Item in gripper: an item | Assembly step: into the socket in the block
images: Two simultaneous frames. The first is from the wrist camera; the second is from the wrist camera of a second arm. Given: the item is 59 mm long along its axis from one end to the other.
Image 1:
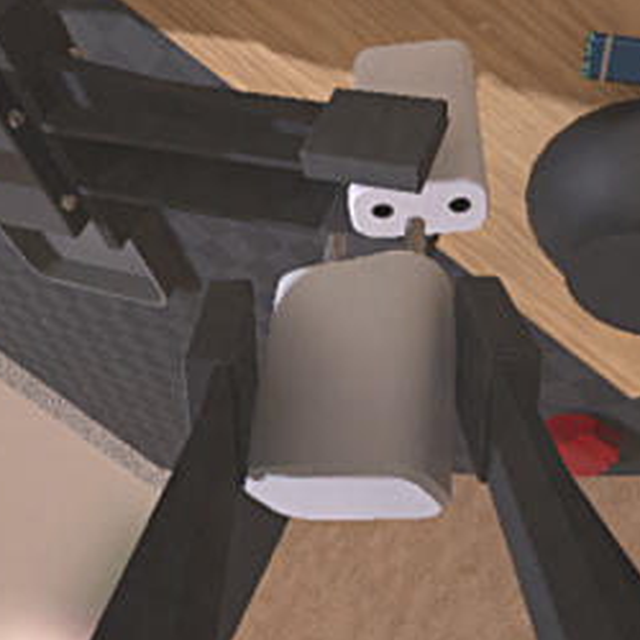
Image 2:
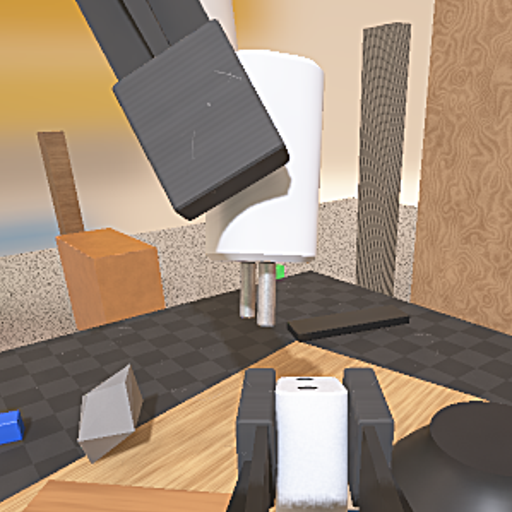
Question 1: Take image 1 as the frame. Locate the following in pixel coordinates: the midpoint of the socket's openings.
(421, 208)
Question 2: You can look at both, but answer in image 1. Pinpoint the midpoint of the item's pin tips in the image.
(375, 229)
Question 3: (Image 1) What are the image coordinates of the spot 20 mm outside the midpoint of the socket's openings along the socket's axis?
(424, 272)
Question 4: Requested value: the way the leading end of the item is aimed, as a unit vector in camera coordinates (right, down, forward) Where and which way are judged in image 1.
[0.13, -0.80, 0.58]
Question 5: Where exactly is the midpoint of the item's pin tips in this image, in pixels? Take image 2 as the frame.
(256, 321)
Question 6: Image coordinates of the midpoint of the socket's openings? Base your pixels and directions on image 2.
(306, 383)
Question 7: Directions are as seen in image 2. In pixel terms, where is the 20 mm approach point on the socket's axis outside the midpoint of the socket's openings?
(305, 313)
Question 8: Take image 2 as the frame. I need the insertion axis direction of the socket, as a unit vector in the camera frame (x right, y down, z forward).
[0.01, 1.00, 0.07]
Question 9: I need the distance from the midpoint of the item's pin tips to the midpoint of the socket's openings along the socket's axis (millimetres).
17.9 mm
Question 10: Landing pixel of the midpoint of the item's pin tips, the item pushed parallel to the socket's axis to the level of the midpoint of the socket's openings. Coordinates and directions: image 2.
(256, 388)
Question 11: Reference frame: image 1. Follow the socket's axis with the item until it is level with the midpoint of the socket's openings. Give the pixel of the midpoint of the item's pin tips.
(375, 172)
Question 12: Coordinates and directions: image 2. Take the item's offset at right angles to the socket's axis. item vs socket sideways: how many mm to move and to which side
13.7 mm, right
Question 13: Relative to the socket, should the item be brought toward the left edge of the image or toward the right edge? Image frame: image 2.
It should be brought toward the right edge.
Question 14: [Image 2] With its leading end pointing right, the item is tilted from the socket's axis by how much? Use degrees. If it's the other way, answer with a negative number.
-2
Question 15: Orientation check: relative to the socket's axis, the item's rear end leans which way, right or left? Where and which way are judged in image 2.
right
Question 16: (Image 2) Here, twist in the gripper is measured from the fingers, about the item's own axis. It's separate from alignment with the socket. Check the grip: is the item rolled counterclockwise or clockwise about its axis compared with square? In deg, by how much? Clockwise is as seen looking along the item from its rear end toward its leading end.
counterclockwise, 28°
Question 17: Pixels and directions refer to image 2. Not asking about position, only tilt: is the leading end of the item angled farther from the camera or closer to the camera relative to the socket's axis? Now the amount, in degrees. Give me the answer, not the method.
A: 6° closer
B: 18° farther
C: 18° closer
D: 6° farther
D
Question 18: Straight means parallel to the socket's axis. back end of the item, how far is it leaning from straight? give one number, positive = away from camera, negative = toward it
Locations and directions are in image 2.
-6°
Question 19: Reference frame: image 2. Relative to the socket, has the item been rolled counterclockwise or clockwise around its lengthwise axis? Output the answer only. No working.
counterclockwise
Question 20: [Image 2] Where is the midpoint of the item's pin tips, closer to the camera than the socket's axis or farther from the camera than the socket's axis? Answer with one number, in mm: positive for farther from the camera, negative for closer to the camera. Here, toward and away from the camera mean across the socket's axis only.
-9.6
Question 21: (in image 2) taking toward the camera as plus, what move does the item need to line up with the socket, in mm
-9.6 mm
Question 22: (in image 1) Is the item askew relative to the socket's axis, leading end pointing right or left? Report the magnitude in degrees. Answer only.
right, 5°
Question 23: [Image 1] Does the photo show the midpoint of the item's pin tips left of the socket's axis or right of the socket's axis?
left
